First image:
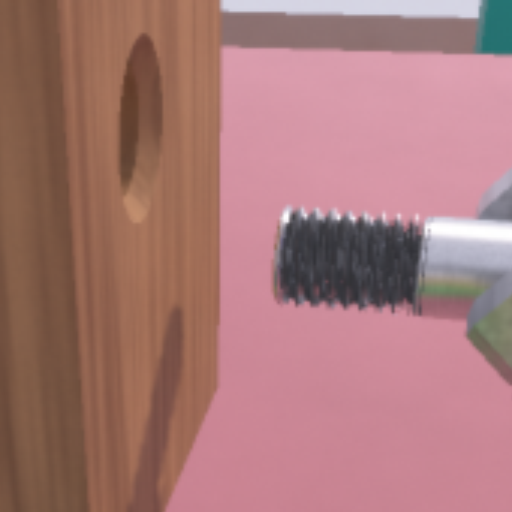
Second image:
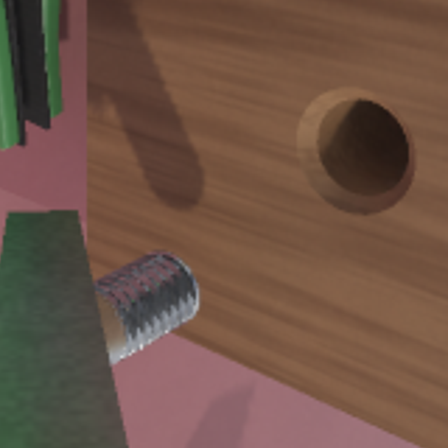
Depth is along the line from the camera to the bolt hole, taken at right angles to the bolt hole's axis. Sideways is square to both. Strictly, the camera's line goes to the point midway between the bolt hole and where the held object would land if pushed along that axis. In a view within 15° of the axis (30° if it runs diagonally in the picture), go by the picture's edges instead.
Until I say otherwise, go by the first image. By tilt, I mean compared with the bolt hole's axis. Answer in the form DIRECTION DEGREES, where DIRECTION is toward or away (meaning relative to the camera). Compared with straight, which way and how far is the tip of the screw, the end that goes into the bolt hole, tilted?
away 2

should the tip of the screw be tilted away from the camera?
no

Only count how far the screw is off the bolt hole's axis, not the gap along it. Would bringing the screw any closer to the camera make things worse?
No

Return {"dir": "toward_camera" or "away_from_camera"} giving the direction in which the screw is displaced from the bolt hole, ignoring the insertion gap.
{"dir": "away_from_camera"}

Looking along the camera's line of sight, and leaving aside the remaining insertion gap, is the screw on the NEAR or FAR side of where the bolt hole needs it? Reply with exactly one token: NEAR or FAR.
FAR

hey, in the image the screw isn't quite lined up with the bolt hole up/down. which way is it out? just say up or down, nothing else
down

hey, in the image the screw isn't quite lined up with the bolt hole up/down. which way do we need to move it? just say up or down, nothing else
up
